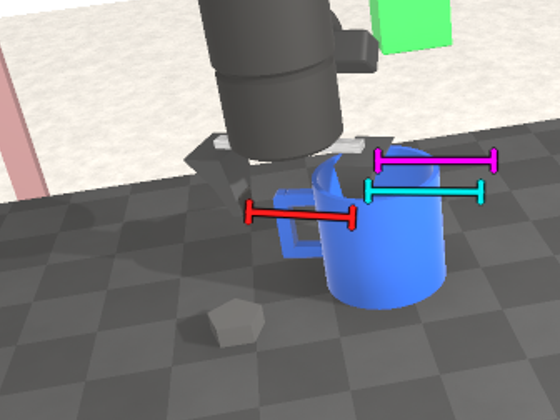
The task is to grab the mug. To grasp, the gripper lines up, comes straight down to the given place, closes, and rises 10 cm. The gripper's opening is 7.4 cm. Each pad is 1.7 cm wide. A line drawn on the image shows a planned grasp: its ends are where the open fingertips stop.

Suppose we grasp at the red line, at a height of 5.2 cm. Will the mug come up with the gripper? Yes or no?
Yes
